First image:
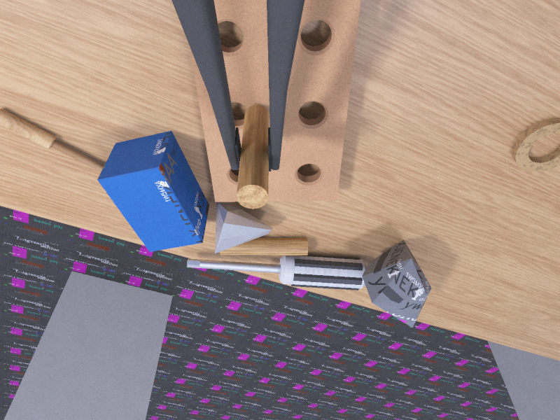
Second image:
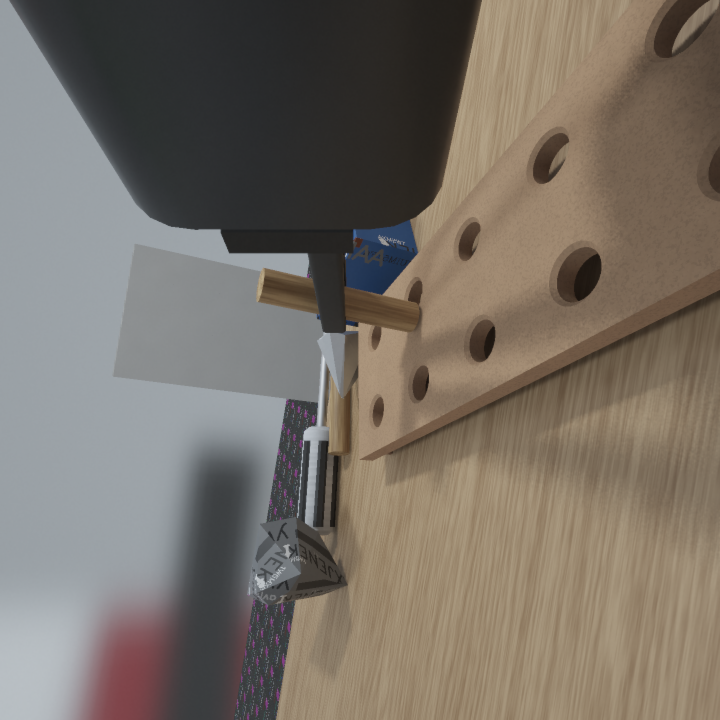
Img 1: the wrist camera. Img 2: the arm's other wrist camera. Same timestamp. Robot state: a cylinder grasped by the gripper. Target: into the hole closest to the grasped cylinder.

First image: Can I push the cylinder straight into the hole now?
No. Move the cylinder 11.7 mm left and 2.7 mm away from the camera. Then push it straight in.
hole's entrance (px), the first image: [235, 115]
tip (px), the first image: [256, 116]
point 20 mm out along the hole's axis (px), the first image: [232, 136]
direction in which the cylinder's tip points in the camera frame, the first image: [-0.01, -0.67, 0.74]
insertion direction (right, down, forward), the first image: [0.00, -0.69, 0.72]
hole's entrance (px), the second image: [412, 296]
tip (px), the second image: [411, 317]
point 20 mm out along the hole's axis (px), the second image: [372, 286]
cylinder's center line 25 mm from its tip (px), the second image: [359, 306]
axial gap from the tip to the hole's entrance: 1.8 mm
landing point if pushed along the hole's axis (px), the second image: [415, 318]
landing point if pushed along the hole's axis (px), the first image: [257, 114]
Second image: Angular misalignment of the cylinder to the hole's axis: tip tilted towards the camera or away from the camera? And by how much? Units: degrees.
1 degree away
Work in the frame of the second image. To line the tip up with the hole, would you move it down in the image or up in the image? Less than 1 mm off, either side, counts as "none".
up
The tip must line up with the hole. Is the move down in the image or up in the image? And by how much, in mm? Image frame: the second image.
9.4 mm up
